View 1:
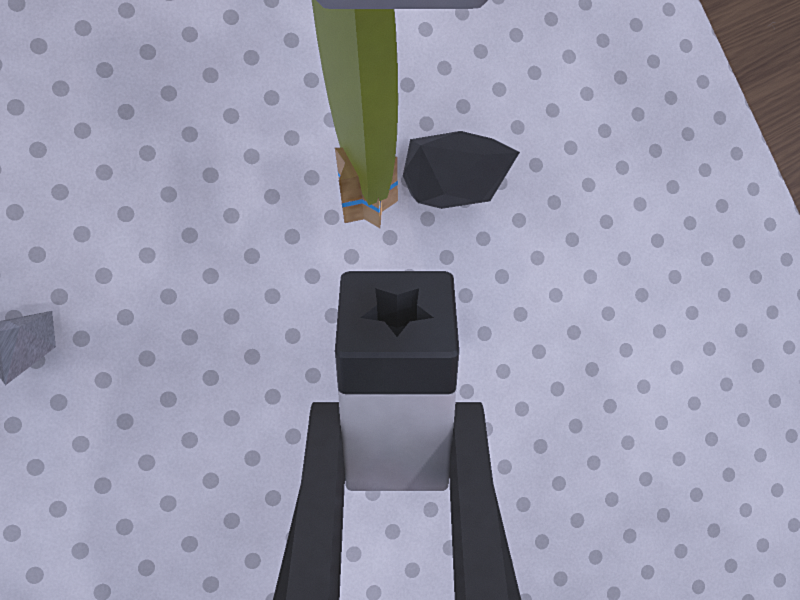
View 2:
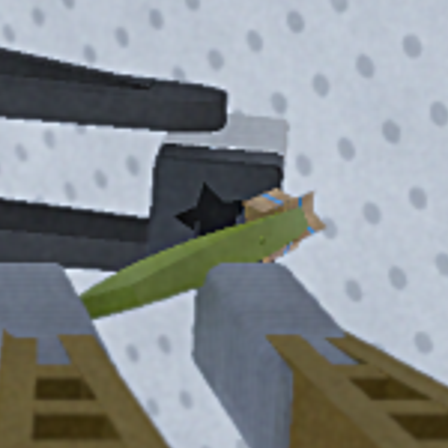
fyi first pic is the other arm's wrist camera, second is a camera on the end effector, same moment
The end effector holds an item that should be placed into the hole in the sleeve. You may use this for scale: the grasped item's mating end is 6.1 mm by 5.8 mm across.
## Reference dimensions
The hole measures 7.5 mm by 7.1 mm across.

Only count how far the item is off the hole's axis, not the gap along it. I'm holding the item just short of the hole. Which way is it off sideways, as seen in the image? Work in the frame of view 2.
Right.
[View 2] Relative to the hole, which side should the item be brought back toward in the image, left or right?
Left
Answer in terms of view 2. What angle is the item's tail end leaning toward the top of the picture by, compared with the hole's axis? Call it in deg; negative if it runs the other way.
1
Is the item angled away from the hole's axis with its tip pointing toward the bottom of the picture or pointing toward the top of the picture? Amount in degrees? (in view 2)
1° down
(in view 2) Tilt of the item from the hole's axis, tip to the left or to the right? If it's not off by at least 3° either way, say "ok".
right
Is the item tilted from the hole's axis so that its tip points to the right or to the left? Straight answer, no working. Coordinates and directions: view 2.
right
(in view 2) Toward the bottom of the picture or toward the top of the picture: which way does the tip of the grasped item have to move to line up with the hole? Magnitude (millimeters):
3 mm down
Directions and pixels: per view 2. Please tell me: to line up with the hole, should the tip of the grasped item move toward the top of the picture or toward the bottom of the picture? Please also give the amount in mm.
3 mm down
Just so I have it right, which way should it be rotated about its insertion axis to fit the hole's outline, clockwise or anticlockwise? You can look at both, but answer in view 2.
Clockwise
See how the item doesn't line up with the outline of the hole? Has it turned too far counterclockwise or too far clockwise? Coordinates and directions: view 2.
counterclockwise
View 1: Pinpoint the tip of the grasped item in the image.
(367, 205)
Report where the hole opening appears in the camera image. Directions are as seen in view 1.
(397, 309)
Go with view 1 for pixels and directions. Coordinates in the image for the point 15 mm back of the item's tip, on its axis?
(359, 112)
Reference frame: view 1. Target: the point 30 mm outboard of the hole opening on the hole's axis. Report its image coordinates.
(397, 28)
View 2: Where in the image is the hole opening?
(213, 220)
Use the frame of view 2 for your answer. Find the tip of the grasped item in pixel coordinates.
(297, 215)
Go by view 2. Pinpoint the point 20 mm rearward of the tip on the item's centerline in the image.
(209, 256)
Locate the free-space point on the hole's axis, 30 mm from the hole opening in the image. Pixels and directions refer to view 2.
(192, 303)
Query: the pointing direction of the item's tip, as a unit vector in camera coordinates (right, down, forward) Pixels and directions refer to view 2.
[0.60, -0.17, 0.79]
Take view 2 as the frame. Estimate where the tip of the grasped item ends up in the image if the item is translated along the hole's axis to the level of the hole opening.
(298, 197)
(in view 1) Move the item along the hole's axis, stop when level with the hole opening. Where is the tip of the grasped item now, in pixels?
(369, 258)
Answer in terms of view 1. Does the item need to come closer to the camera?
Yes.
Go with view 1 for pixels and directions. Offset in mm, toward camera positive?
-8 mm
